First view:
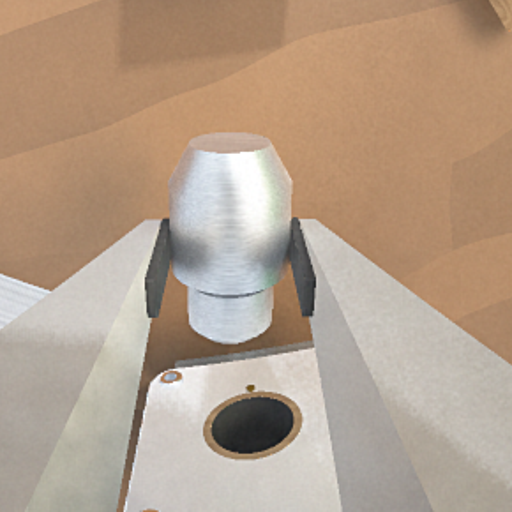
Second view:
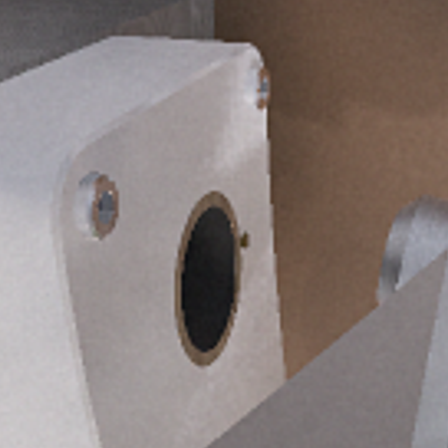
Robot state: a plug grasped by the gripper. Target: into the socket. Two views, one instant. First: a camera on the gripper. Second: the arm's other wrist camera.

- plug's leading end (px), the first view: (230, 326)
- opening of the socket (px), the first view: (252, 423)
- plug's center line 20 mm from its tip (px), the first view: (230, 235)
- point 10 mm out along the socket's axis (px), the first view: (243, 388)
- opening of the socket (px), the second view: (210, 279)
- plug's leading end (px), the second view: (389, 255)
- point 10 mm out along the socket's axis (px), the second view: (294, 289)
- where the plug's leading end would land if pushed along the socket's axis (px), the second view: (236, 240)
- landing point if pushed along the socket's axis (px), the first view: (246, 396)
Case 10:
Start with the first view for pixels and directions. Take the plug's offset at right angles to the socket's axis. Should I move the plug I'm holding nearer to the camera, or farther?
I should move it nearer.
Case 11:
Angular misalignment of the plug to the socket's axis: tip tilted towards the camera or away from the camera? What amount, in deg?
1.3° away
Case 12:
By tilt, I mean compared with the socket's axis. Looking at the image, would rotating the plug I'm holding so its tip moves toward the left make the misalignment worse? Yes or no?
Yes
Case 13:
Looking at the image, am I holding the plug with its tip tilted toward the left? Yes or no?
Yes
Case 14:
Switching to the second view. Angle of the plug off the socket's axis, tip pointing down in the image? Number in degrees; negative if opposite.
-9.3
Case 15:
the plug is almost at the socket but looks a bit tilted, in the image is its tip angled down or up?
its tip is angled up.
